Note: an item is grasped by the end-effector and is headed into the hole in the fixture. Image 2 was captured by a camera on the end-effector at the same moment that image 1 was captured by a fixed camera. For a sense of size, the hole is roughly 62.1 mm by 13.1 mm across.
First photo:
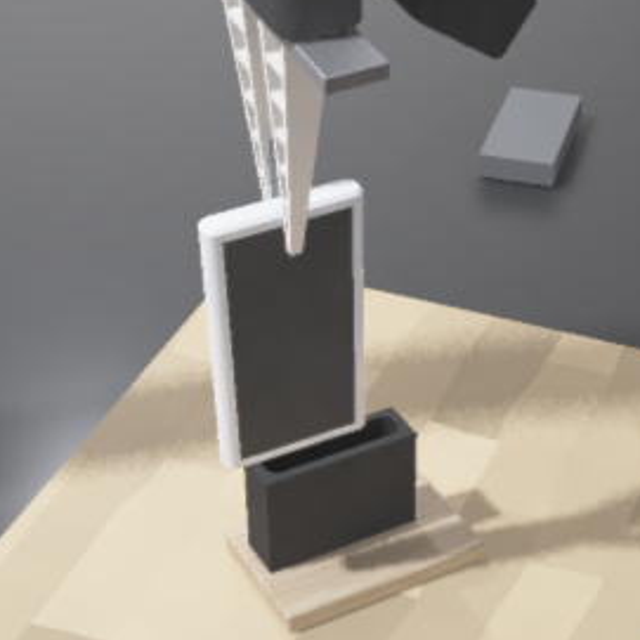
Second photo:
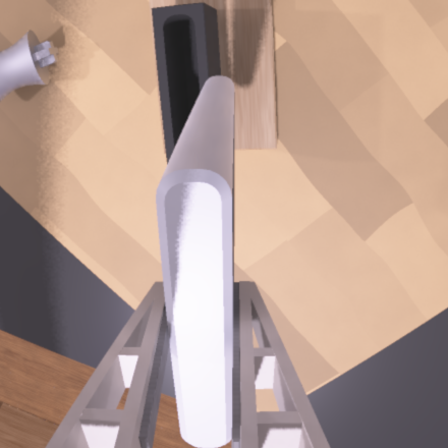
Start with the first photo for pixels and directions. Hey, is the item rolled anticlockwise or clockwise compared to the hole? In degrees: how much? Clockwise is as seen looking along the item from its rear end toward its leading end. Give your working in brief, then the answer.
Across its leading end, its midline runs from (226, 464) to (359, 421)
Matched to the hole, that would run from (228, 467) to (357, 418)
So it's rolled about 3° clockwise
Answer: clockwise, 3°

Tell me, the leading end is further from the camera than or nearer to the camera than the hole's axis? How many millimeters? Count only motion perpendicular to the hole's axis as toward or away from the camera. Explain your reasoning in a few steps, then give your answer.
Leading end at (293, 442), hole at (330, 444)
Gap along the axis ≈ 21.1 mm
Pushed straight in, it lands at (295, 483)
Its miss has a component of 38.5 px nearer to the camera
Scale that way ≈ 1.55 px/mm
Offset = 38.5 / 1.55 = 24.8 mm
Answer: nearer, 24.8 mm

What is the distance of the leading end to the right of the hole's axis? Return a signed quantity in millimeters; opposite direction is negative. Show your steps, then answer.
Leading end at (293, 442), hole at (330, 444)
Gap along the axis ≈ 21.1 mm
Pushed straight in, it lands at (295, 483)
Its miss has a component of 36.7 px to the left
Scale that way ≈ 2.46 px/mm
Offset = 36.7 / 2.46 = 14.9 mm
Answer: -14.9

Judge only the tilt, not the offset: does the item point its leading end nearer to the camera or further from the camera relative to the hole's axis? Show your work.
If it were straight, the item would be seen about 52° from end-on
It's seen about 47° from end-on
Its rear end leans 52 - 47 = 5° nearer to the camera, so its leading end points further from the camera
Answer: further

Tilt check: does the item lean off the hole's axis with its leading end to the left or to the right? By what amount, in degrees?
right, 1°

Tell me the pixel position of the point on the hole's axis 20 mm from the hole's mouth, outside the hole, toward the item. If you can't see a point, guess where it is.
(330, 405)

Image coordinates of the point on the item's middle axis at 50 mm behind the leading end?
(288, 344)

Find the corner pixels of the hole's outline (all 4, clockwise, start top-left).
(256, 458), (388, 413), (403, 430), (270, 476)

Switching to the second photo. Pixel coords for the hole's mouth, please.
(183, 87)

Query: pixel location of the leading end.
(220, 152)

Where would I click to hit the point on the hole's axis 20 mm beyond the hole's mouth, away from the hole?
(174, 92)

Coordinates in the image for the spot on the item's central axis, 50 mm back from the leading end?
(214, 202)

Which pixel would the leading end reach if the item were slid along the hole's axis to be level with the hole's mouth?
(225, 141)

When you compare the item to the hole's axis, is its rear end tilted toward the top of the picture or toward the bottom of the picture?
down

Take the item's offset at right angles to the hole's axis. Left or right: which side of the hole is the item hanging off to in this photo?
right
